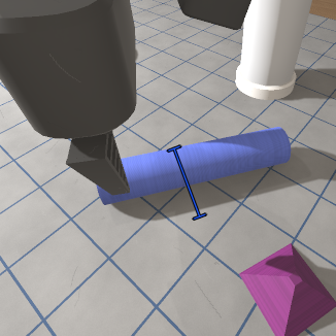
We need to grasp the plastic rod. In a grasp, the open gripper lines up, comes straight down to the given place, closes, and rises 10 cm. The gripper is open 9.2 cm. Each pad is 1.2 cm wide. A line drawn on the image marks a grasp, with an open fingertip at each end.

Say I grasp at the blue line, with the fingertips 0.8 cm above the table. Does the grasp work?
Yes.
